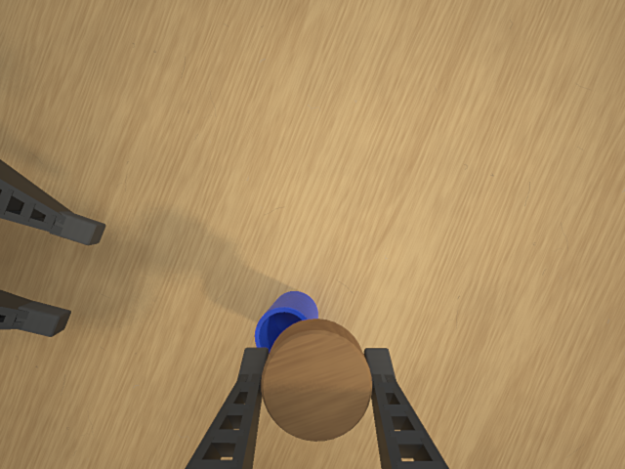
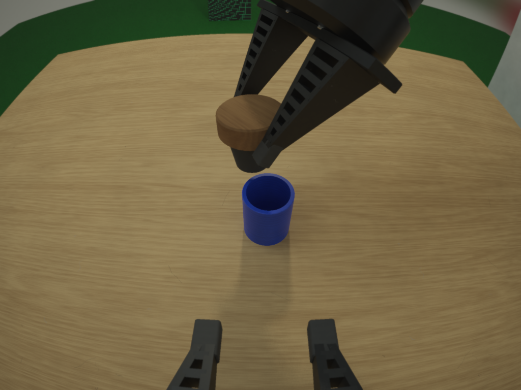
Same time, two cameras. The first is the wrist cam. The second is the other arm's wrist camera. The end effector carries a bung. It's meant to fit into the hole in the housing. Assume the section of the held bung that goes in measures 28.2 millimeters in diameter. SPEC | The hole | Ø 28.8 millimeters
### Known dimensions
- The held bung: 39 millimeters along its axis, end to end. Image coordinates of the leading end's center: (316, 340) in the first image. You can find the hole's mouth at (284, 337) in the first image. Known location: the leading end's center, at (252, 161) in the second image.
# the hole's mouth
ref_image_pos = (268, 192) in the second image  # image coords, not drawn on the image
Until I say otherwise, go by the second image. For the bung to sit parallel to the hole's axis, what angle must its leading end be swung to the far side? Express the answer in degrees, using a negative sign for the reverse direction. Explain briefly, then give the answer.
Leading end at (252, 161)
30 mm back along its center line: (250, 123)
If it were straight, that would be at (252, 125)
The difference has a component of 1.9 px to the far side
At about 1.07 px/mm, that's 1.9 / 1.07 = 1.8 mm
Its rear end leans asin(1.8 / 30) = 3° that way, so its leading end points to the near side
Answer: 3
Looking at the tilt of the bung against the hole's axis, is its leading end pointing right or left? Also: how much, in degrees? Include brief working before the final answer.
Leading end at (252, 161)
30 mm back along its center line: (250, 123)
If it were straight, that would be at (252, 125)
The difference has a component of 1.4 px left
At about 1.73 px/mm, that's 1.4 / 1.73 = 0.8 mm
Its rear end leans asin(0.8 / 30) = 2° that way, so its leading end points right
Answer: 2 degrees right
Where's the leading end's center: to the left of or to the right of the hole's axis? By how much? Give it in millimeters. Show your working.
Leading end at (252, 161), hole at (268, 192)
Gap along the axis ≈ 11.6 mm
Pushed straight in, it lands at (252, 173)
Its miss has a component of 16.3 px left
Scale that way ≈ 1.52 px/mm
Offset = 16.3 / 1.52 = 10.7 mm
Answer: 10.7 mm left
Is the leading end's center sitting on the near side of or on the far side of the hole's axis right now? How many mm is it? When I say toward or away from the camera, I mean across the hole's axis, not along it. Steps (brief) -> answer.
The second image: leading end at (252, 161), hole at (268, 192)
The first image: leading end at (316, 340), hole at (284, 337)
Let g be the gap along the axis, d the offset away from the second image's camera, and s the offset to the right in the second image
s ≈ -10.7 mm
In the second image it looks 19.3 mm out along the axis: 0.62 g + 0.78 d + 0.04 s = 19.3
In the first image it looks 15.4 mm across the axis (right is positive): 1.0 d + 0.05 s = 15.4
Solving: g = 11.8 mm, d = 15.9 mm
Answer: 15.9 mm to the far side
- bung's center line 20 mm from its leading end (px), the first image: (316, 360)
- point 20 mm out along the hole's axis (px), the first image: (276, 354)
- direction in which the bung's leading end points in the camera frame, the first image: [0.01, 0.00, 1.00]
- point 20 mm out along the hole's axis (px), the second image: (269, 171)
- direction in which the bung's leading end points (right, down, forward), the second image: [0.01, 0.66, 0.75]
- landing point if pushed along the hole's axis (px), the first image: (317, 331)
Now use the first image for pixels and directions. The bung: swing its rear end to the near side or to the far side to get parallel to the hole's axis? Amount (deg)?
1 degree to the far side
